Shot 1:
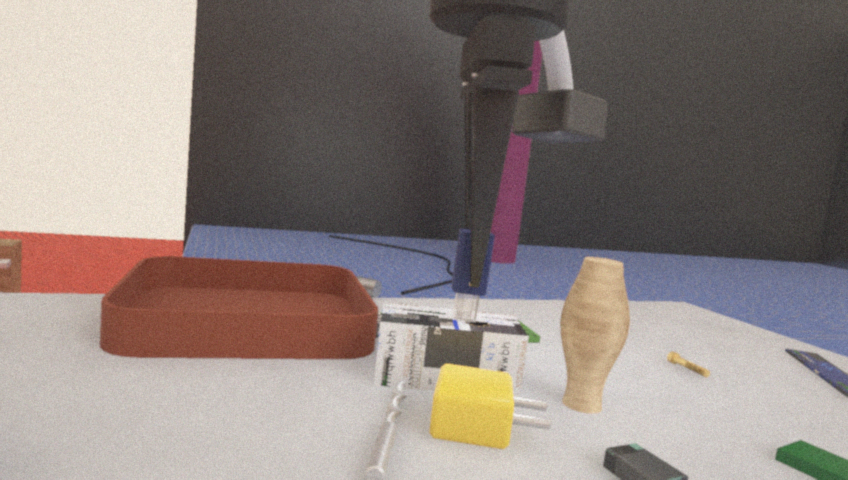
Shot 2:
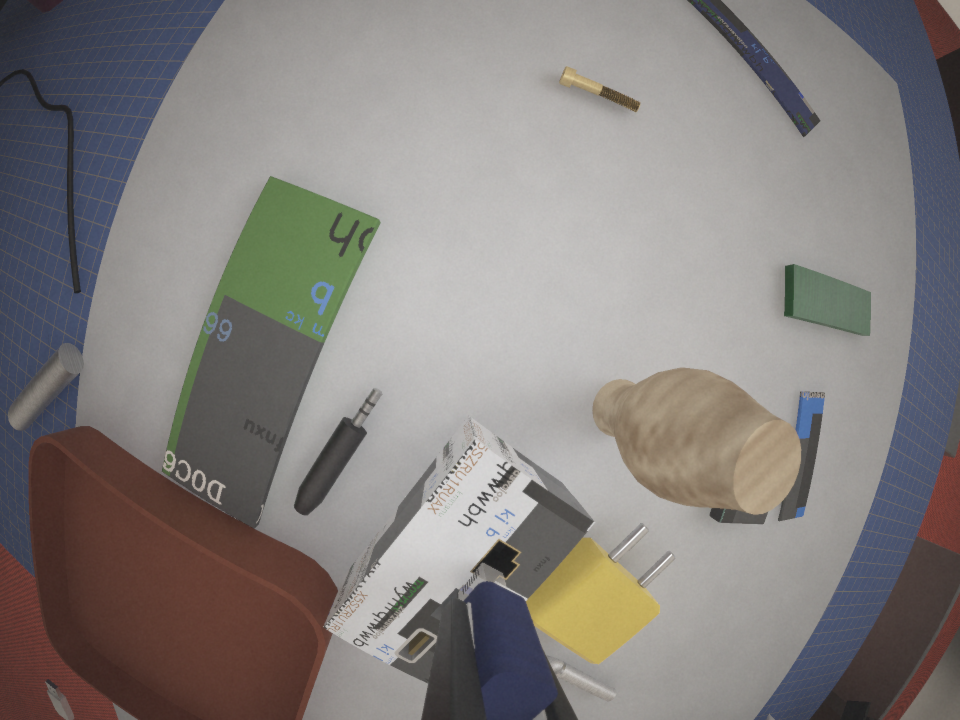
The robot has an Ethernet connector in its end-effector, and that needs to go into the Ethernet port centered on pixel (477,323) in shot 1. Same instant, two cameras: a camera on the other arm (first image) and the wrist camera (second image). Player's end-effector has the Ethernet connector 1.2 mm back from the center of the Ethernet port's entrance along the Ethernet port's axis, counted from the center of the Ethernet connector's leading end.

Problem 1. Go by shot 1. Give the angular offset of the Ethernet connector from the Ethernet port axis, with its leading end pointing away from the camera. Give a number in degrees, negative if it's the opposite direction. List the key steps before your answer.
If it were straight, the Ethernet connector would be seen about 75° from end-on
It's seen about 76° from end-on
Its rear end leans 76 - 75 = 1° farther from the camera, so its leading end points closer to the camera
So: -1
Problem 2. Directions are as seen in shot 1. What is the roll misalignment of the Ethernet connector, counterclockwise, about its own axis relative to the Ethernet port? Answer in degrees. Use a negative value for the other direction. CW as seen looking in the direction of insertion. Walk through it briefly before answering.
Across its leading end, its midline runs from (453, 318) to (474, 320)
Matched to the Ethernet port, that would run from (453, 318) to (474, 321)
So it's rolled about 2° counterclockwise
So: 2
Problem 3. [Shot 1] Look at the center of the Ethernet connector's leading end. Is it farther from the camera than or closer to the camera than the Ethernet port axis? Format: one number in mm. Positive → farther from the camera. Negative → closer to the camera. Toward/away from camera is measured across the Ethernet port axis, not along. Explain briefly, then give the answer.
Shot 1: leading end at (464, 319), Ethernet port at (477, 323)
Shot 2: leading end at (480, 582), Ethernet port at (495, 562)
Let g be the gap along the axis, d the offset away from shot 1's camera, and s the offset to the right in shot 1
s ≈ -7.0 mm
In shot 1 it looks 0.8 mm out along the axis: 0.97 g + 0.26 d = 0.8
In shot 2 it looks 4.8 mm out along the axis: 0.51 g - 0.71 d - 0.48 s = 4.8
Solving: g = 1.1 mm, d = -1.2 mm
So: -1.2
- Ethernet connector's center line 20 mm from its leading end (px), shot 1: (469, 282)
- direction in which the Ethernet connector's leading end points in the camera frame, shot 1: [-0.14, 0.98, 0.12]
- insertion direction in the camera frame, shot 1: [-0.11, 0.99, 0.13]
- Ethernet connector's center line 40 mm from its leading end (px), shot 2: (499, 684)
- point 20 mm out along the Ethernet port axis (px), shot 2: (505, 604)
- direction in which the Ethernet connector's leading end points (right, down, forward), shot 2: [-0.09, -0.02, 1.00]
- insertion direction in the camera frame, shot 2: [-0.07, -0.05, 1.00]
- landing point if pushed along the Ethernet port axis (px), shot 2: (479, 580)
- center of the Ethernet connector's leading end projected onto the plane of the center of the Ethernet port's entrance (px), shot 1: (463, 321)
